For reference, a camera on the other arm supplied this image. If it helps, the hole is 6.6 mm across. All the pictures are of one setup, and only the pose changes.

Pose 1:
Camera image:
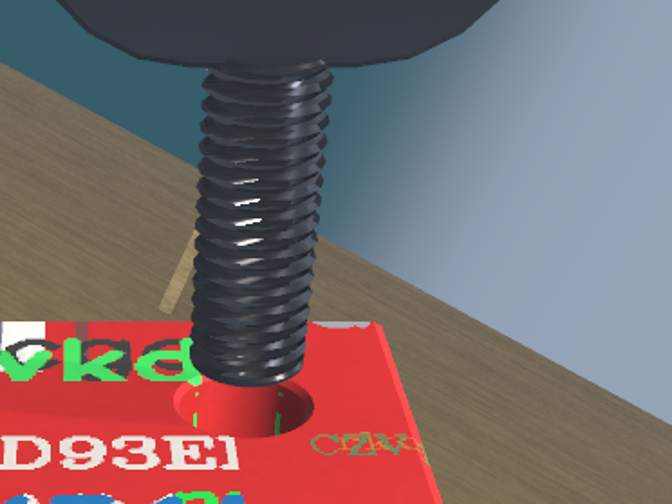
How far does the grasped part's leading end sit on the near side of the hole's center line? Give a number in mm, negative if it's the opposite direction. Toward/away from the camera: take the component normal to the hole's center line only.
0.0

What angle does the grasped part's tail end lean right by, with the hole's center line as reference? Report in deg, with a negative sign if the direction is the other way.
0
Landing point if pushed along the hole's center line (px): [243, 402]

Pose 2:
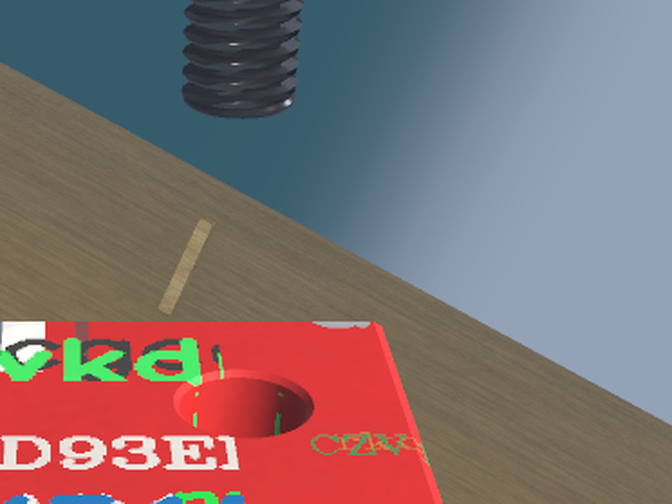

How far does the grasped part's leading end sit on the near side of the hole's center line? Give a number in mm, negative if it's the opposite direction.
-8.7

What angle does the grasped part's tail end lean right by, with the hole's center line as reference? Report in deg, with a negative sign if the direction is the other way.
0
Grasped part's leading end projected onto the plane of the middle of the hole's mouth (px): [223, 326]

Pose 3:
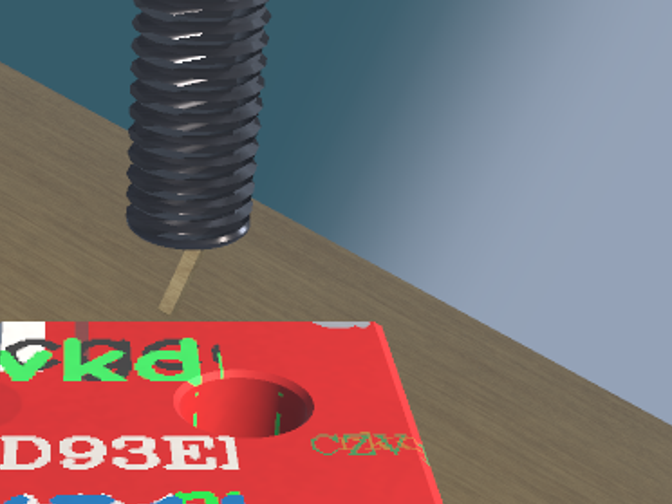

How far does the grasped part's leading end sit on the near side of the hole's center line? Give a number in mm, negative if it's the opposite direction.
2.3

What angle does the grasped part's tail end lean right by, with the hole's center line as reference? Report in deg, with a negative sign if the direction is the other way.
1
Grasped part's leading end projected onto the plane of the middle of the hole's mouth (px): [178, 421]

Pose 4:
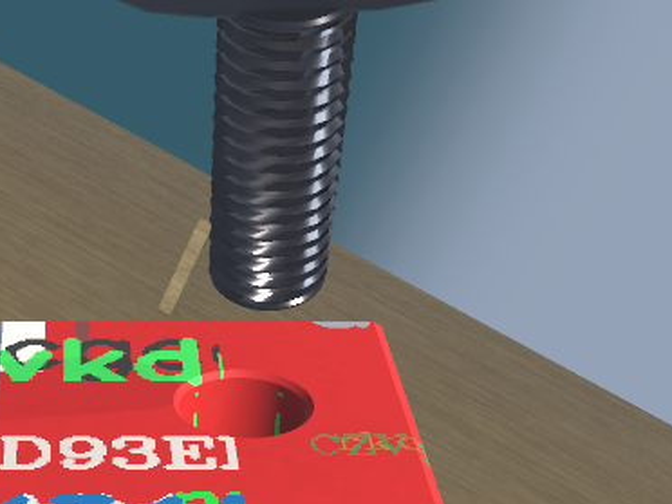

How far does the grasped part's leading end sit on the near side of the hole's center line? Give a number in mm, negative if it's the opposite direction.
-1.1

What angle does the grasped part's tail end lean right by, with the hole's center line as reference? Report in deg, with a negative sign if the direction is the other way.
0
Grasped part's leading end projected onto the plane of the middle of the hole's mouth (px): [257, 393]

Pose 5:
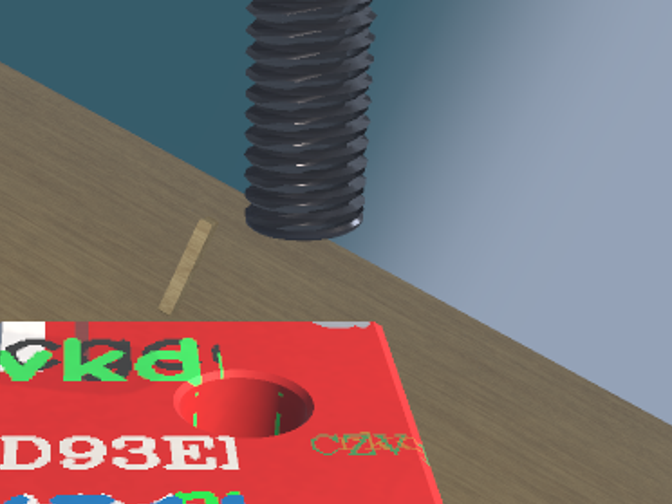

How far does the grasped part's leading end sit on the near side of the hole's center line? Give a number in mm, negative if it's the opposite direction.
-2.4

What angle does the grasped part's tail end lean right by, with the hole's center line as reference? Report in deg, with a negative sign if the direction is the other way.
-3
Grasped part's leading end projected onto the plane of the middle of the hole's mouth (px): [288, 383]
